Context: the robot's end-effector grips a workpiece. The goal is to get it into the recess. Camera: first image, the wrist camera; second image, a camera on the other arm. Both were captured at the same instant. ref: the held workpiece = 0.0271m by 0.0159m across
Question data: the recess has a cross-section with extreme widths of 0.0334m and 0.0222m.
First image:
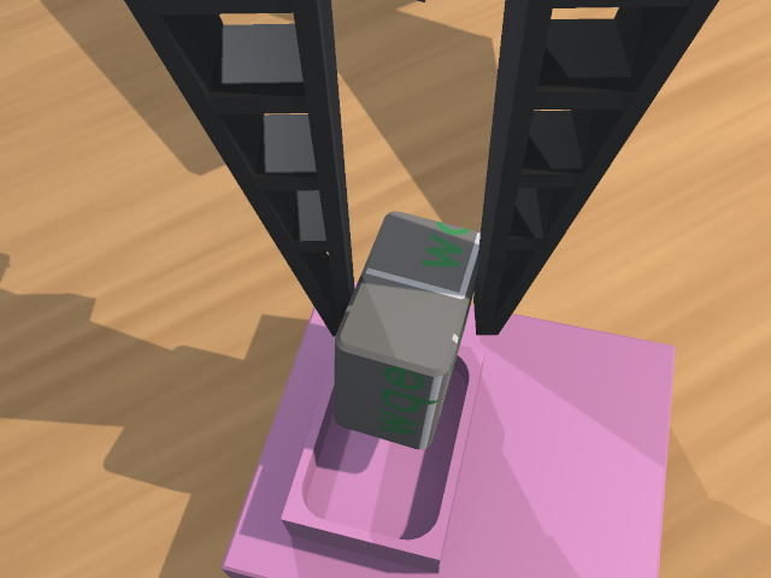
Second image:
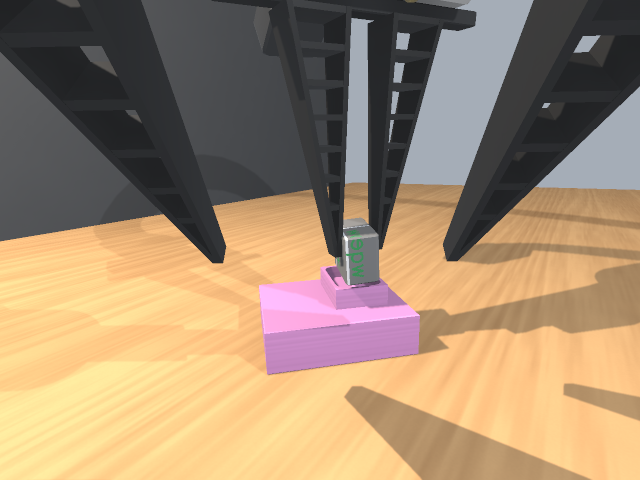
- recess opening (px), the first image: (388, 429)
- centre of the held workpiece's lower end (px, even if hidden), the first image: (402, 369)
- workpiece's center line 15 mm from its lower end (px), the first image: (410, 317)
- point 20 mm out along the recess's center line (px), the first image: (383, 378)
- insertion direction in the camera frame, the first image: [0.04, 0.53, 0.85]
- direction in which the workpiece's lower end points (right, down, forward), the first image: [-0.06, 0.61, 0.79]
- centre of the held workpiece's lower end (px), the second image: (356, 271)
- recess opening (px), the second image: (351, 275)
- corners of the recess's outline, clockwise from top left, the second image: (323, 267), (362, 264), (383, 284), (338, 288)
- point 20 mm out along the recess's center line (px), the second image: (351, 237)
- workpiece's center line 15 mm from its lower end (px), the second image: (354, 243)
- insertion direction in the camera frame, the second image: [0.03, 0.97, 0.23]
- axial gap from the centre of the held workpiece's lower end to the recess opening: 4.8 mm
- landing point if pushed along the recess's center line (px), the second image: (356, 280)
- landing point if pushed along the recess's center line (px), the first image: (403, 381)
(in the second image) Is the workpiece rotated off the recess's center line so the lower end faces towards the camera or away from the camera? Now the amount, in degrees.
8° away
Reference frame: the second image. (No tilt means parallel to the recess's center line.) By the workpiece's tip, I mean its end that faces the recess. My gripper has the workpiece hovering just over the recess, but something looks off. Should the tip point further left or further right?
Further left.
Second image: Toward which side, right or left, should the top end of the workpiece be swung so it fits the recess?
right
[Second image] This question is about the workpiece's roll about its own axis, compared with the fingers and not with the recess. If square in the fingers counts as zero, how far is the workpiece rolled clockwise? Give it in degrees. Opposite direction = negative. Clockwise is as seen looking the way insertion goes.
+16
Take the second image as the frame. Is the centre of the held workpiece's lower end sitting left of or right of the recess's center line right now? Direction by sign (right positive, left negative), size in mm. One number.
+2.3
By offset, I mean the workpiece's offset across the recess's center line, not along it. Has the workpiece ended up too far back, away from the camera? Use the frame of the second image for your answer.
No
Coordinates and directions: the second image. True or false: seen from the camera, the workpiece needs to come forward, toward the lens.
False
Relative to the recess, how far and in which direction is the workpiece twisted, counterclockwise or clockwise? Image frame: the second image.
It's twisted 2° clockwise.
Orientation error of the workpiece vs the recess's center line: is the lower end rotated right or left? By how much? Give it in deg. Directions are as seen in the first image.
6° left
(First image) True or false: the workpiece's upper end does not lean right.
false
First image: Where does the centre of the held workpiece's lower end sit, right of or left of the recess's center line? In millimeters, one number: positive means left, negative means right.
-3.1
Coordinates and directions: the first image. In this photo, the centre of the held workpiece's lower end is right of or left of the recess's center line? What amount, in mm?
3.1 mm right
